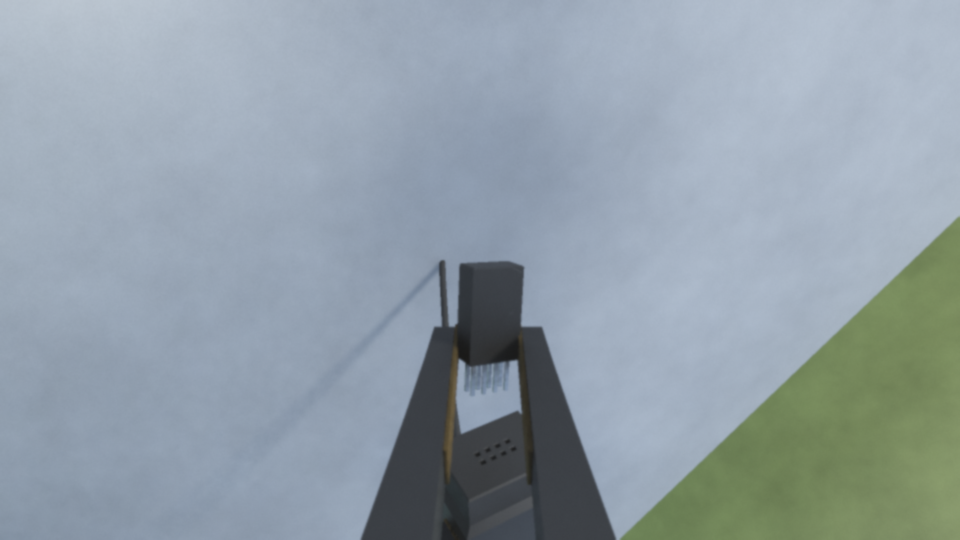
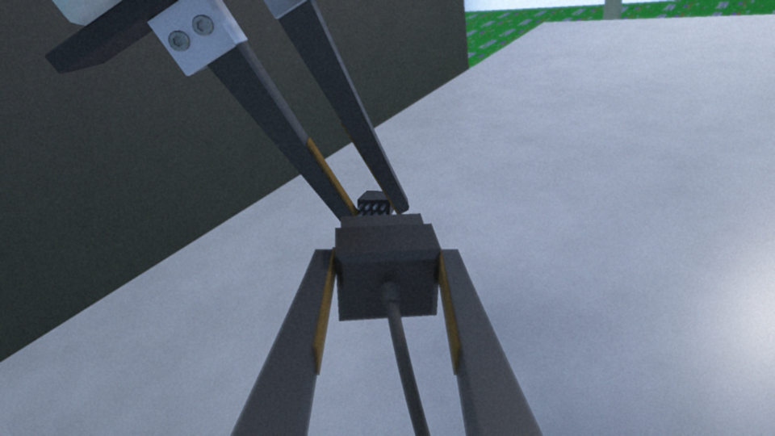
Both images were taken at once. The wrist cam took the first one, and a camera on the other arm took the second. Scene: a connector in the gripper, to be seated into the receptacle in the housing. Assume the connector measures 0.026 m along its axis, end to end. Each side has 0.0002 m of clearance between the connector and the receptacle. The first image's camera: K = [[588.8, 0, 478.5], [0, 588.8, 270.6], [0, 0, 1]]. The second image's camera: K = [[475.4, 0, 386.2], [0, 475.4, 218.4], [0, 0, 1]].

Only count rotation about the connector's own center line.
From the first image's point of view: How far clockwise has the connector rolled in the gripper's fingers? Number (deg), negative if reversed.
-28
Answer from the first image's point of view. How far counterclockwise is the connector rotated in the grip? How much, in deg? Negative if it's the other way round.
+28
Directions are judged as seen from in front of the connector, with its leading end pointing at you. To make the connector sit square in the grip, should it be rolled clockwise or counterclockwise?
Counterclockwise
